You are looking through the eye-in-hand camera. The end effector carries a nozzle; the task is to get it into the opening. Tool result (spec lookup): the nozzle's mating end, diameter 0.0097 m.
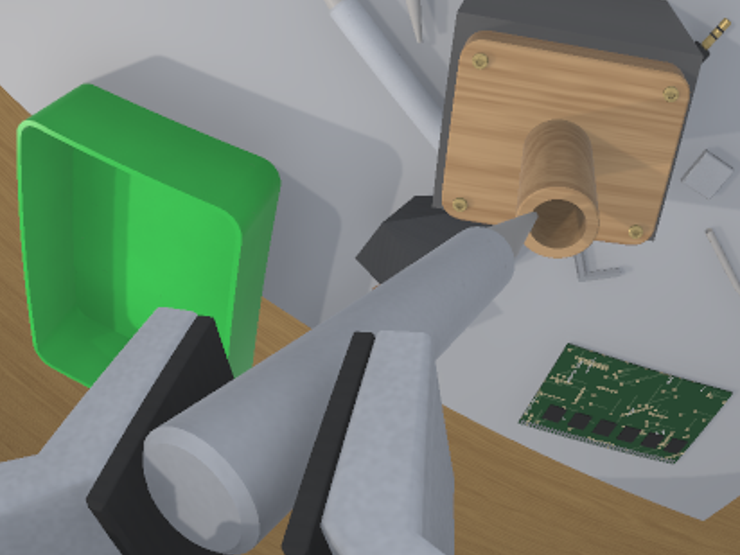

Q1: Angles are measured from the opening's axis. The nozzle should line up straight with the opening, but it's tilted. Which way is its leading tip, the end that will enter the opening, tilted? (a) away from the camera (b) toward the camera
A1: a
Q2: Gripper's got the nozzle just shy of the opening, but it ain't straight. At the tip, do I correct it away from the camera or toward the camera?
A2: Toward
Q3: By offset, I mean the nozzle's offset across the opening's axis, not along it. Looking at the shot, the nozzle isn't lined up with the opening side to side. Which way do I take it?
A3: Right
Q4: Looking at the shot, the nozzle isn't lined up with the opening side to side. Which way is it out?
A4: Left
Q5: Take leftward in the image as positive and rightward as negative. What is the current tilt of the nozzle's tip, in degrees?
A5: -13°
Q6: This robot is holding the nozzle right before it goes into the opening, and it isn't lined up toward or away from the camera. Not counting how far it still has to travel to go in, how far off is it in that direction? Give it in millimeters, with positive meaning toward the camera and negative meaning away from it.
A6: +2 mm
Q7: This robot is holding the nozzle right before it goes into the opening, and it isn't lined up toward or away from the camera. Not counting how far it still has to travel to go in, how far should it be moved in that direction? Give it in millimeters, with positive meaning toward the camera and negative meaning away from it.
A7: -2 mm
